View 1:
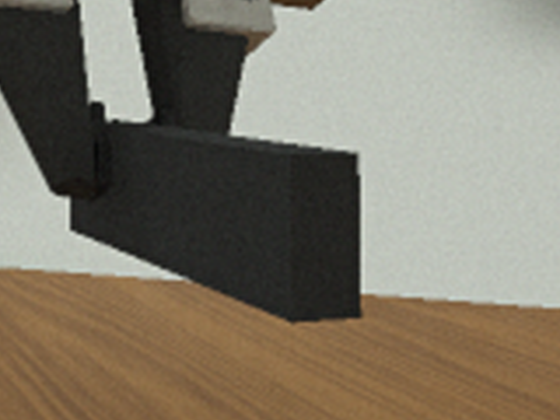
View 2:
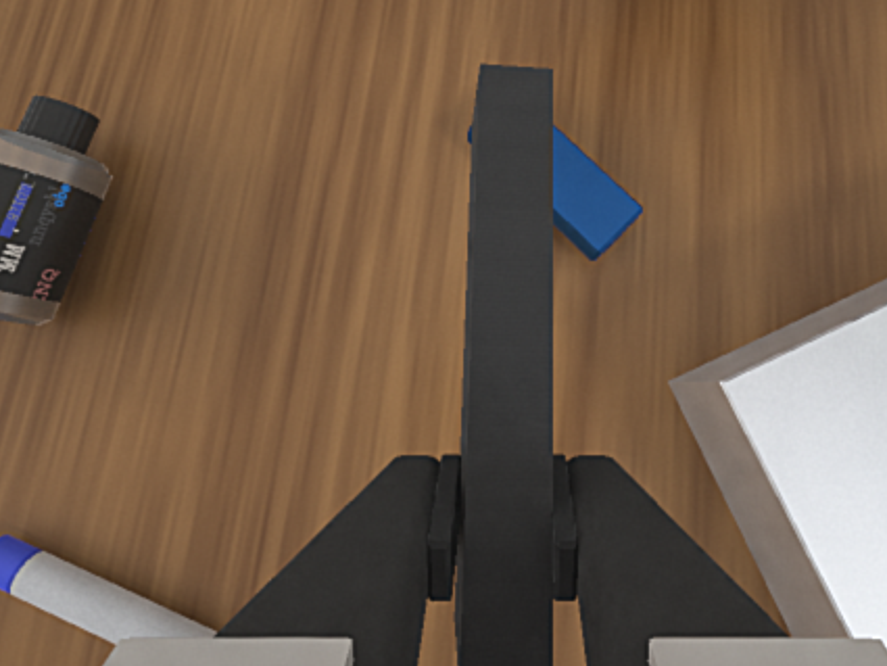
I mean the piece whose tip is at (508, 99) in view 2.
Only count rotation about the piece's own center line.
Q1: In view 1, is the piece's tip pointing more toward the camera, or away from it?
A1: toward
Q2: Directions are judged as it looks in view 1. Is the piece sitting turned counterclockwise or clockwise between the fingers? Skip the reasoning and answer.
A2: counterclockwise
